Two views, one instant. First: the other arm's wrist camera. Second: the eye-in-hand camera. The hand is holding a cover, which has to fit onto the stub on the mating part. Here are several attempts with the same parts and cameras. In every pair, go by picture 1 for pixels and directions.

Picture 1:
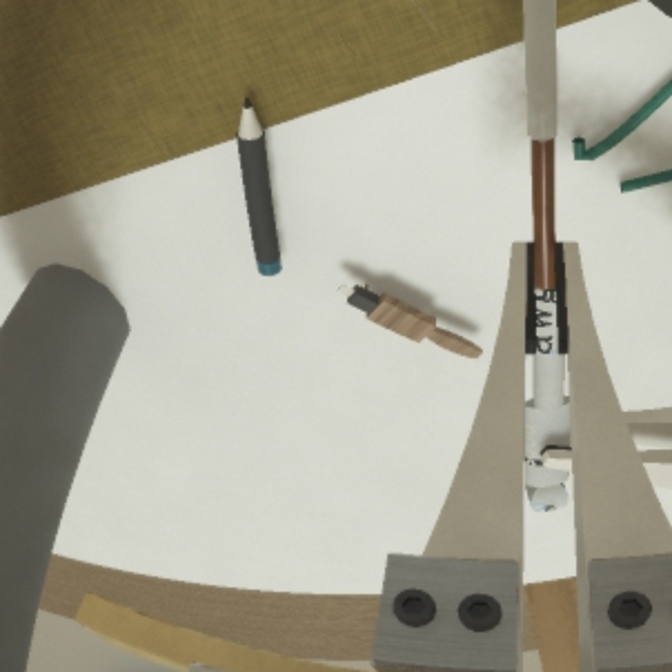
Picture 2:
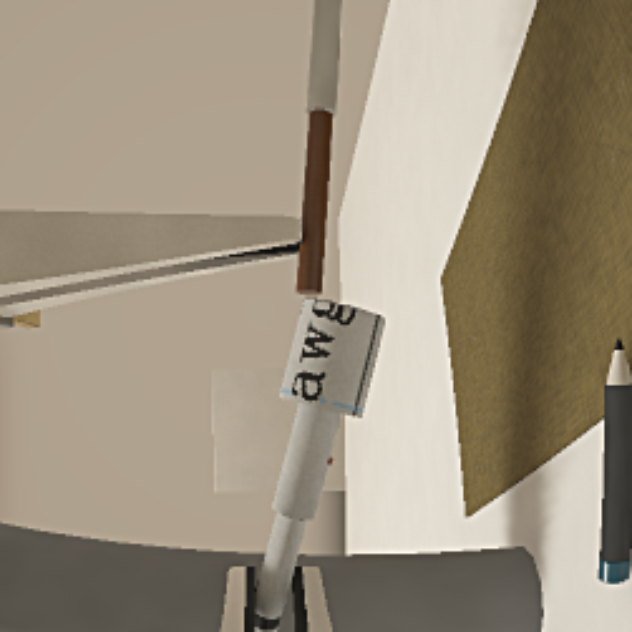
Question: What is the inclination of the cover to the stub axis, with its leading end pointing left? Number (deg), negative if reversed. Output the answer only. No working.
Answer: -1
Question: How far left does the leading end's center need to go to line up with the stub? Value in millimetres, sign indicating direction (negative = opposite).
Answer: 1.4
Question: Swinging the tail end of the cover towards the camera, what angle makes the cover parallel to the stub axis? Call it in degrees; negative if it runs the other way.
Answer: -10
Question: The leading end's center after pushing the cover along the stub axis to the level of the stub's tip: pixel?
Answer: (550, 264)
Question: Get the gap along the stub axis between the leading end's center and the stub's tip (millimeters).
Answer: 3.4

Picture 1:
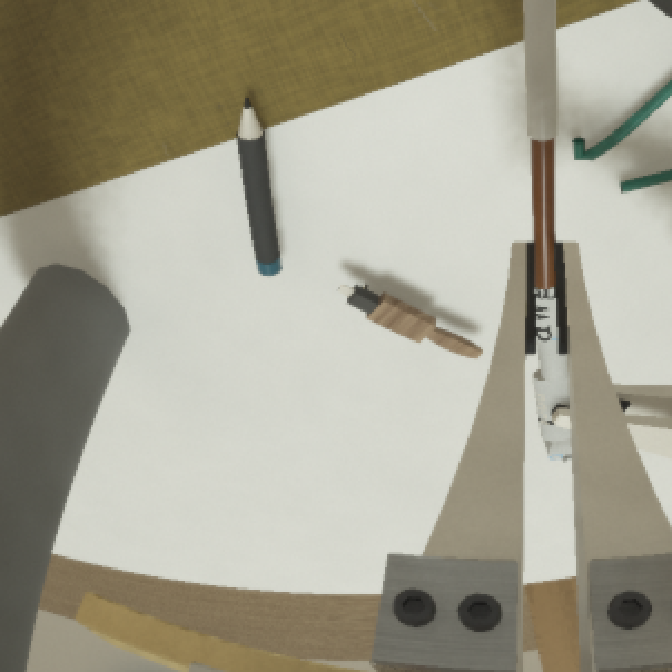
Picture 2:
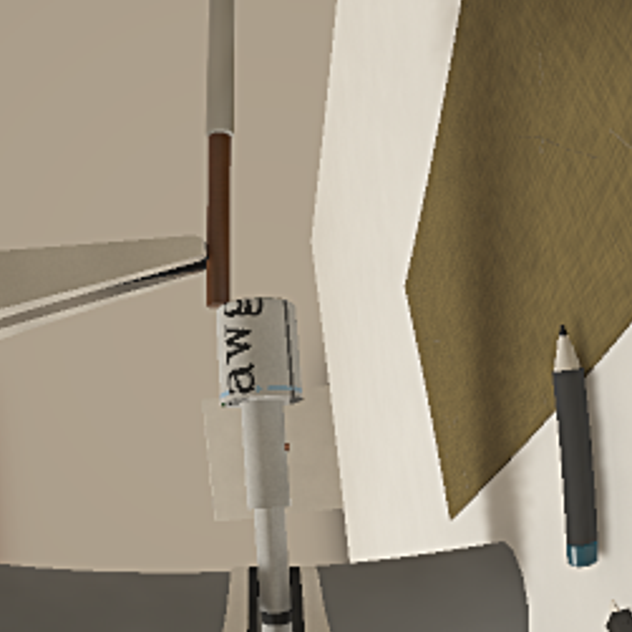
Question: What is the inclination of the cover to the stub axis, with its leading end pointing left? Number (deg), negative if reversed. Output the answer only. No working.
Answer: 4
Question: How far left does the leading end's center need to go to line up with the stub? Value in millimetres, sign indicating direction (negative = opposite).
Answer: -0.2
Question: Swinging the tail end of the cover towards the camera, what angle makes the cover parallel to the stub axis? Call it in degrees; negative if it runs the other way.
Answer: 4
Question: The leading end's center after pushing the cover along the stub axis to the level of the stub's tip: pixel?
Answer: (544, 264)
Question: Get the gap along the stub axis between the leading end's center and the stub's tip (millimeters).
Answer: 1.0

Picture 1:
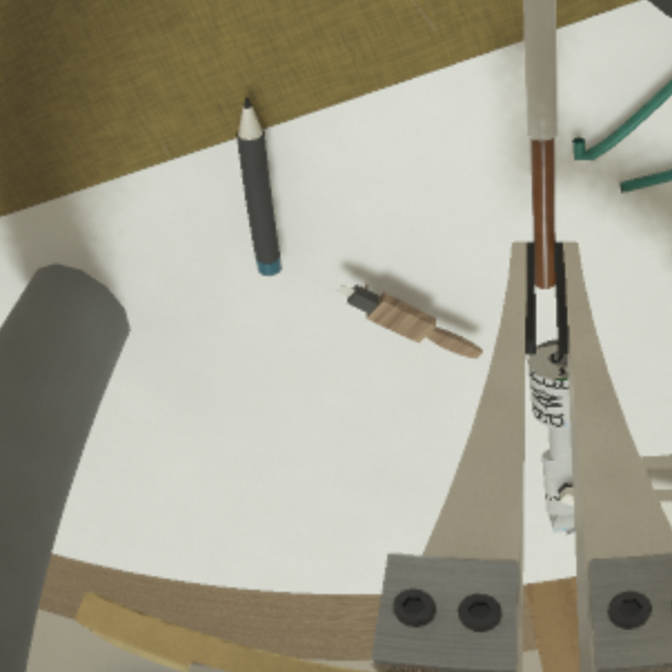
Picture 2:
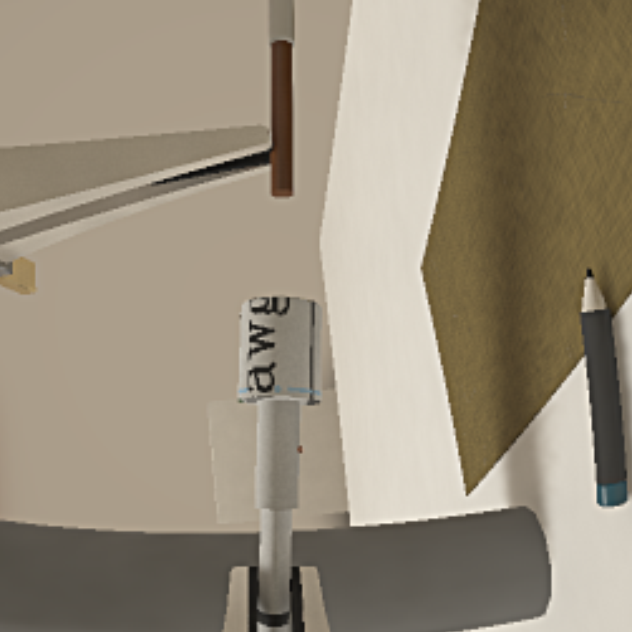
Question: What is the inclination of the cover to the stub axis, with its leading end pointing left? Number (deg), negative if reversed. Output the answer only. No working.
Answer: 2
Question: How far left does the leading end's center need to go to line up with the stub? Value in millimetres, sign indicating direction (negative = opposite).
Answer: 3.5
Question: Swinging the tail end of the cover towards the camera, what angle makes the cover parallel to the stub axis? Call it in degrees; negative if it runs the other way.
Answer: -1
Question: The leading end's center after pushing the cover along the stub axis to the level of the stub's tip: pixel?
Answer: (559, 281)
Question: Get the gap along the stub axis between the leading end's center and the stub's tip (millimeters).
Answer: 27.1
